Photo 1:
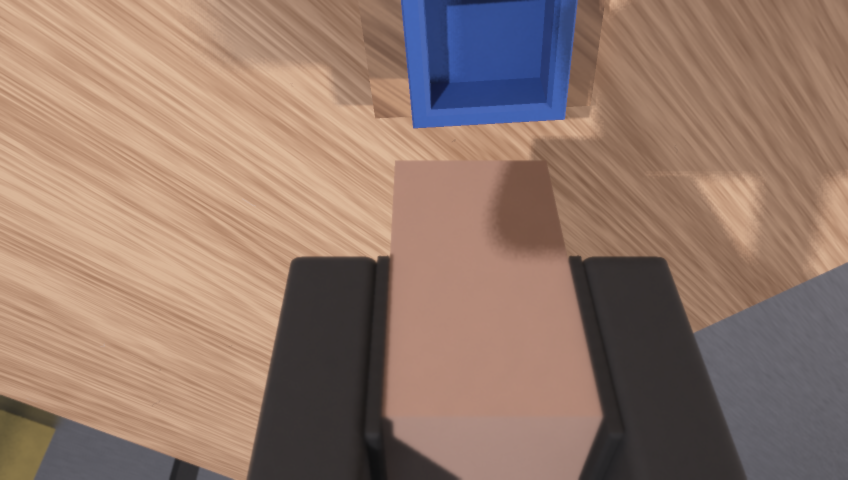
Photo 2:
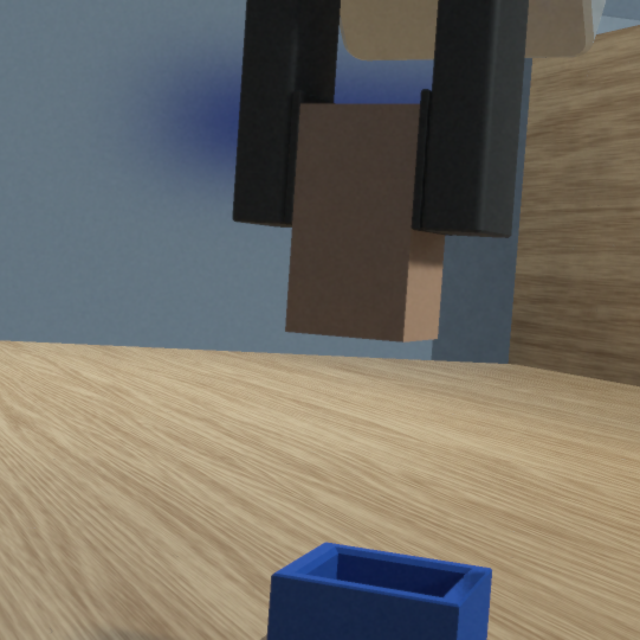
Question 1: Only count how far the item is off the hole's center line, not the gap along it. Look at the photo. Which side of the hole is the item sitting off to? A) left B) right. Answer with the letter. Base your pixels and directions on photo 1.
A
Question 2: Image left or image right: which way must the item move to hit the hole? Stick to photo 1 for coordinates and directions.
Image right
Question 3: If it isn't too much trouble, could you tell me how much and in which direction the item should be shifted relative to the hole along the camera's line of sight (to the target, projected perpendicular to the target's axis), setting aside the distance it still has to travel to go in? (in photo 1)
3 mm toward the camera
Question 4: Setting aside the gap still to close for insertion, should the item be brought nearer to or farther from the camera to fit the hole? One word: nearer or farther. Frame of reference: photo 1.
nearer
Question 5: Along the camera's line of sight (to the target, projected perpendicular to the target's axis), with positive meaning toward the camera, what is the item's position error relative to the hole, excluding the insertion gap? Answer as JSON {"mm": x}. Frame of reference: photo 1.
{"mm": -3}
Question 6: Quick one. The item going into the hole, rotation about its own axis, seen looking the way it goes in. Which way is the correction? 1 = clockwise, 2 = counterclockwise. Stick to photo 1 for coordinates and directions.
2
